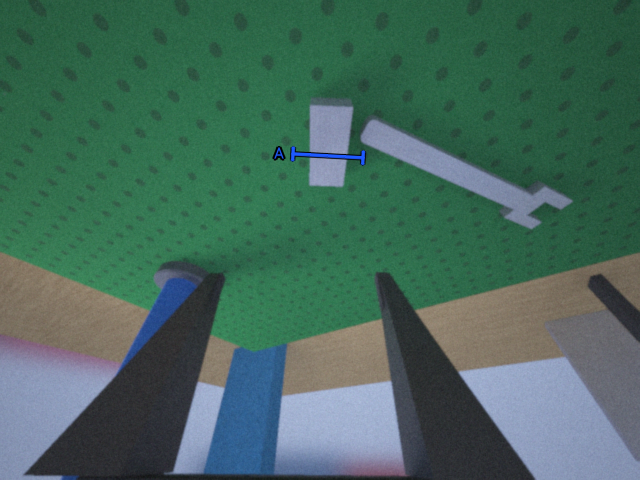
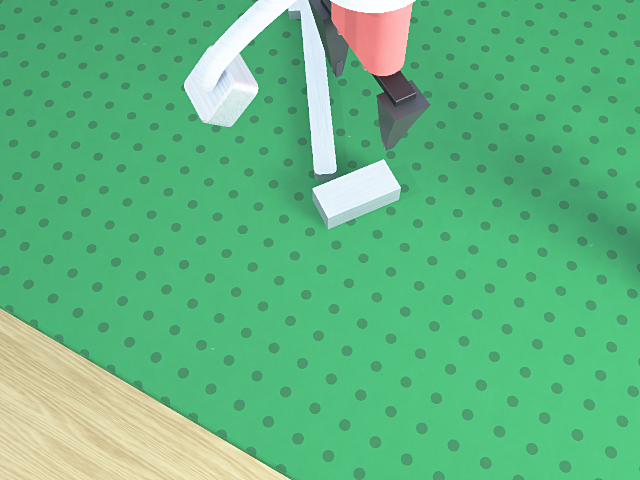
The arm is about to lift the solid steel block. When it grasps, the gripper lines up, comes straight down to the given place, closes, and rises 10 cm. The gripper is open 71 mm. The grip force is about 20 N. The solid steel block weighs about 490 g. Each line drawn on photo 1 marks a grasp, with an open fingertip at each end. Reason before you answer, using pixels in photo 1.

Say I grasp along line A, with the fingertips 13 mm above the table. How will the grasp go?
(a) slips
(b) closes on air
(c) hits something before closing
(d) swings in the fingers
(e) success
Open fingertips: [292, 153] and [363, 157]
Way in: clear.
The fingers overlap it by 9 mm from their tips.
Width at the pads: 35 mm
Once gripped, the pads press on it head-on.
Weight: about 490 g
Center of mass: [328, 145], 9 mm horizontally from the middle of where it's gripped
The pads can hold that.
Answer: e
